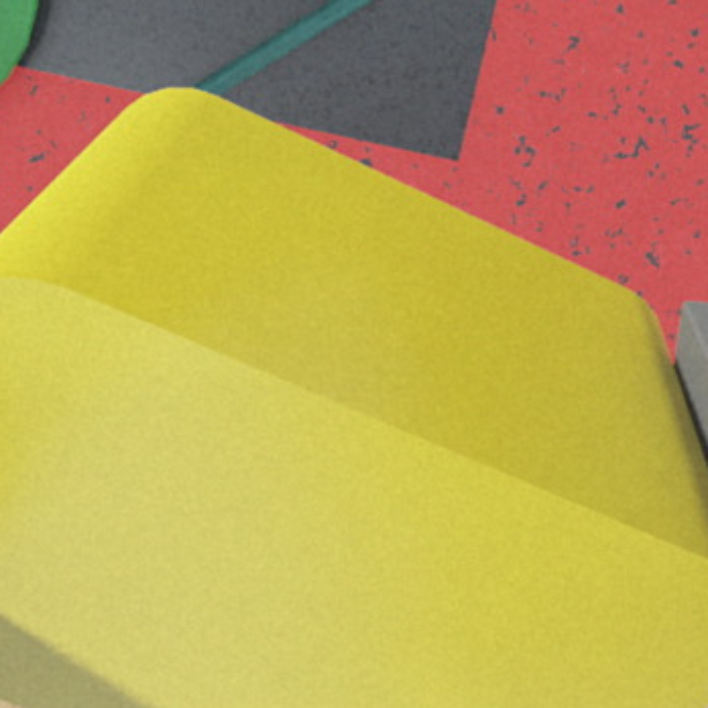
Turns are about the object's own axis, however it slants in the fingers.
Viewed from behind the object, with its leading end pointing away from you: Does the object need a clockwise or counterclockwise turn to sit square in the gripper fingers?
counterclockwise

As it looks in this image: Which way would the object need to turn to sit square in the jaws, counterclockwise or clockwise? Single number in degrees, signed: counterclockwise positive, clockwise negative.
25
